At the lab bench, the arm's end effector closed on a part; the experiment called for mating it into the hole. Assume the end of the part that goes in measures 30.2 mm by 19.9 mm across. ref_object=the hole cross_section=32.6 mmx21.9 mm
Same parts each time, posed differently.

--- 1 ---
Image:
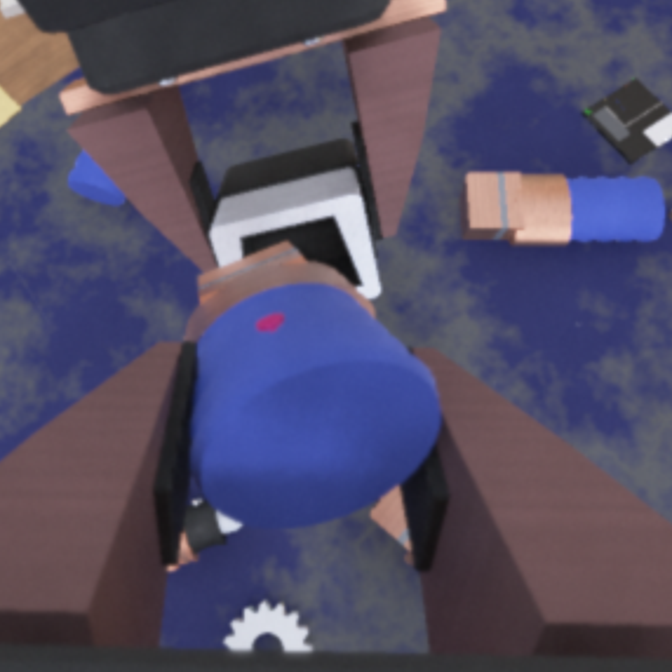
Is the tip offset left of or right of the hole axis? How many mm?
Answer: Left, 10 mm

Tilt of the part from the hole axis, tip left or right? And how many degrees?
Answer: Left, 8°

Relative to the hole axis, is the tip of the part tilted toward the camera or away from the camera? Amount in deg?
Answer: Away, 15°

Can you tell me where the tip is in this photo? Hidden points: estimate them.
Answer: (257, 293)

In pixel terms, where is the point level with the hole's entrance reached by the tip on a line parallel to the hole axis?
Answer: (259, 272)

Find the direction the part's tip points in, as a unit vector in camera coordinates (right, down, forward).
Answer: [-0.11, -0.25, 0.96]

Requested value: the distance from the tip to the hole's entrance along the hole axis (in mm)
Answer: 12 mm

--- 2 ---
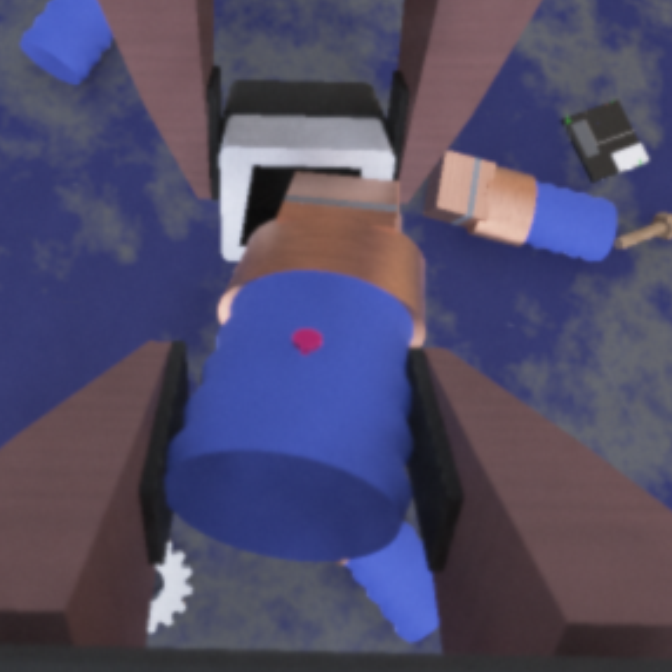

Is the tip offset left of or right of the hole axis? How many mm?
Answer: Right, 9 mm

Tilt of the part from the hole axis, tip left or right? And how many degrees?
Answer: Right, 9°

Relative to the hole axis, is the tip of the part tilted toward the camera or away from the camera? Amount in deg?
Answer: Away, 2°

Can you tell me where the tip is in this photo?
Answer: (343, 213)

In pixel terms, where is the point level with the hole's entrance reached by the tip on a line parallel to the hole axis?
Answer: (343, 208)

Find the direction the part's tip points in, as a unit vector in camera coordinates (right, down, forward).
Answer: [0.18, -0.55, 0.82]

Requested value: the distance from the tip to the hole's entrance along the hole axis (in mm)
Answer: 2 mm

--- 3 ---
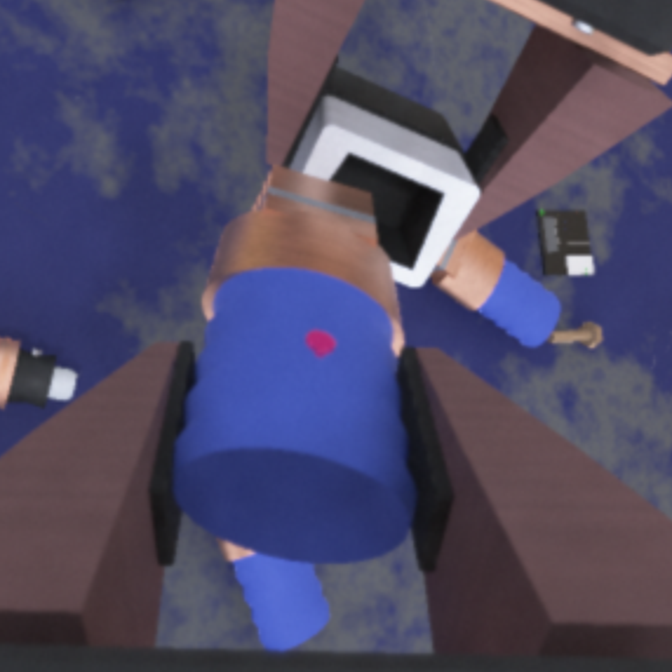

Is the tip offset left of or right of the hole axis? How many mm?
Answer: Left, 16 mm

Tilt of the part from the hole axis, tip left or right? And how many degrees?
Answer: Right, 2°

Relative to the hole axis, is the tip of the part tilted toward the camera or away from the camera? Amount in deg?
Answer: Away, 1°

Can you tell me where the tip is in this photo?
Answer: (310, 213)

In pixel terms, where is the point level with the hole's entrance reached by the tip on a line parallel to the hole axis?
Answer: (310, 212)

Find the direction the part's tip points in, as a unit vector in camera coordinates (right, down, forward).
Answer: [0.07, -0.55, 0.83]

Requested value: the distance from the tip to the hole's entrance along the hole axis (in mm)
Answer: 1 mm
